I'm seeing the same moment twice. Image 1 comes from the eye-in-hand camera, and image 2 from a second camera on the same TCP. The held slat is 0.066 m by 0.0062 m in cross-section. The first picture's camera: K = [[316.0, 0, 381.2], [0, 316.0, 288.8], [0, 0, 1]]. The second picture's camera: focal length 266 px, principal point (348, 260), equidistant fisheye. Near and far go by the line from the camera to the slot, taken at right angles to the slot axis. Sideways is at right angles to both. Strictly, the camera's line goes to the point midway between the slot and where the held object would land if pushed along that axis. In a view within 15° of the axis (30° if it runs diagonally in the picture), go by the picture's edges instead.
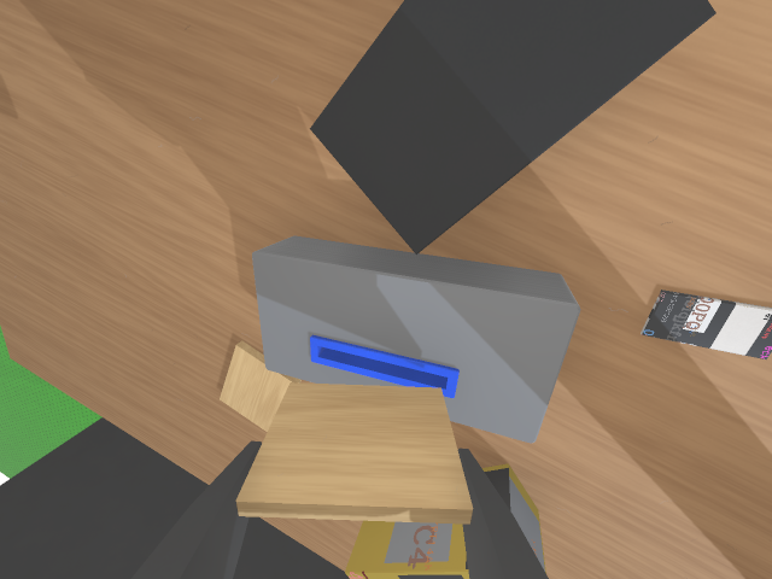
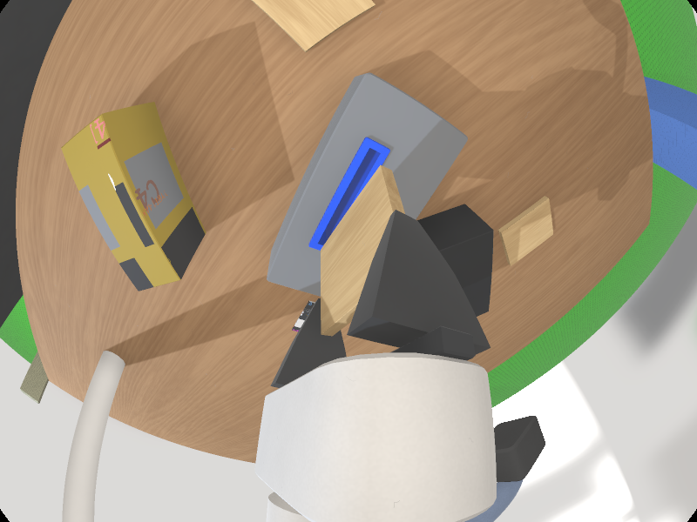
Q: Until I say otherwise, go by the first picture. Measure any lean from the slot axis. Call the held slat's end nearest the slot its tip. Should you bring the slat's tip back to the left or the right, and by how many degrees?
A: The right, 15°
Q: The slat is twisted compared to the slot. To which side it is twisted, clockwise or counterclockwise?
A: Counterclockwise
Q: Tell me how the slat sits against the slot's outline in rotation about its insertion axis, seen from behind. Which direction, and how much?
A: Counterclockwise, 2 degrees
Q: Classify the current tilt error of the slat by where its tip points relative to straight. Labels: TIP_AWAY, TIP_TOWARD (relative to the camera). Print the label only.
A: TIP_AWAY
